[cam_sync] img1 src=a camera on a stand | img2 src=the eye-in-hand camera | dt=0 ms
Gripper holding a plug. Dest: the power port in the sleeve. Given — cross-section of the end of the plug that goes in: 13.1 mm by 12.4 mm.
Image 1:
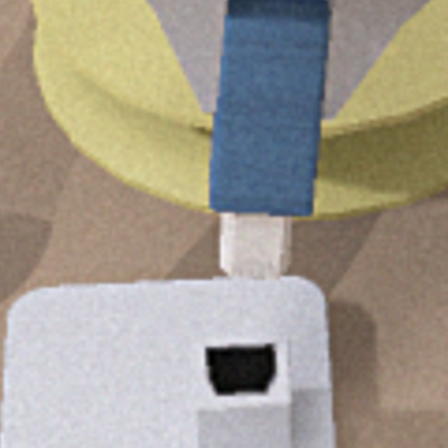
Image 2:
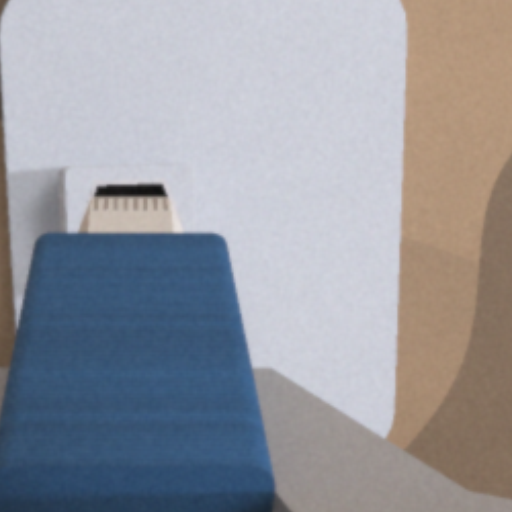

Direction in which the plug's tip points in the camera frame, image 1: [-0.10, 0.96, 0.25]
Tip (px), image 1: [253, 266]
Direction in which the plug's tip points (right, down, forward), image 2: [0.00, -0.55, 0.84]
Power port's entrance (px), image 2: [131, 229]
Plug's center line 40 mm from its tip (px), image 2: [130, 445]
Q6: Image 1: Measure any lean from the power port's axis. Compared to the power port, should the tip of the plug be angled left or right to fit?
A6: Right.
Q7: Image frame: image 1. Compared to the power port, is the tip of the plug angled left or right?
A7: Left.
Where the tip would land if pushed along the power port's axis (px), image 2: [109, 231]
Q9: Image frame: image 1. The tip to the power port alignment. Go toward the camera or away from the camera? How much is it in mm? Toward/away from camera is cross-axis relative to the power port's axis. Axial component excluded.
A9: Toward, 0.2 mm
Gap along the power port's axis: 28.4 mm
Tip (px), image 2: [130, 246]
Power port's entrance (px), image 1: [241, 370]
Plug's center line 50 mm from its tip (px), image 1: [275, 24]
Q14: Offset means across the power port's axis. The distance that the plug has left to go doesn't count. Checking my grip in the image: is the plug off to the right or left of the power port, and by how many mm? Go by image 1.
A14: Right, 3.3 mm
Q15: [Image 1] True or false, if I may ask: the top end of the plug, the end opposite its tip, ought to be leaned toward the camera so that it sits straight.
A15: True
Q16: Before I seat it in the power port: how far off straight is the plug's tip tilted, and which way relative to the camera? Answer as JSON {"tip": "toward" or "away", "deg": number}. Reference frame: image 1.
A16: {"tip": "toward", "deg": 20}
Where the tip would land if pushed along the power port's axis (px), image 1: [257, 368]
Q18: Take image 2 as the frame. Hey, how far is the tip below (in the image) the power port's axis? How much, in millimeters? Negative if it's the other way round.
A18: 0.4
